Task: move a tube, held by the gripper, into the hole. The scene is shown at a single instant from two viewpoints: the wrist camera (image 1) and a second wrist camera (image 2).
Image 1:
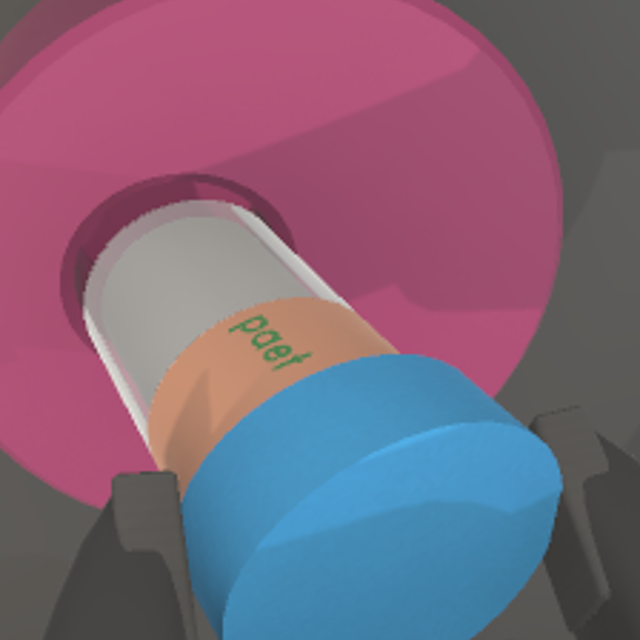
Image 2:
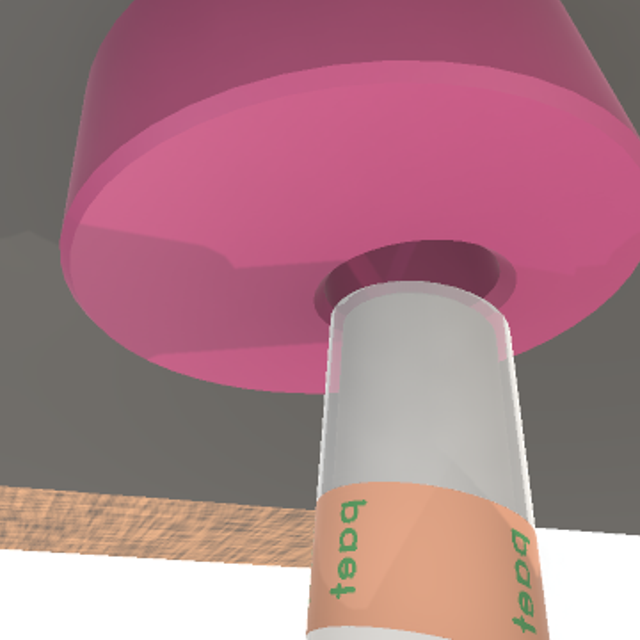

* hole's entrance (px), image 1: [180, 280]
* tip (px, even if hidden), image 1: [184, 289]
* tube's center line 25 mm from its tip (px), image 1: [255, 385]
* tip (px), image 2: [417, 325]
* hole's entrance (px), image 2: [413, 295]
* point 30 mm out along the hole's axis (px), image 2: [459, 496]
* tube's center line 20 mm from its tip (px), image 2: [420, 452]
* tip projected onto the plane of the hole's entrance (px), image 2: [411, 298]
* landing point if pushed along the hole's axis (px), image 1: [179, 274]
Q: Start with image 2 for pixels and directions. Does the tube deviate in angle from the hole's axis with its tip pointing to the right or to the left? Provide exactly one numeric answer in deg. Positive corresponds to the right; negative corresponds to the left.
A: 10
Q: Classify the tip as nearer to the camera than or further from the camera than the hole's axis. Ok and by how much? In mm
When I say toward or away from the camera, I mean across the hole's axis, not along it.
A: 1.0 mm further
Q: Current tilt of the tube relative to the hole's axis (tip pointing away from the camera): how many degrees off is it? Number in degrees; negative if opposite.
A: 6
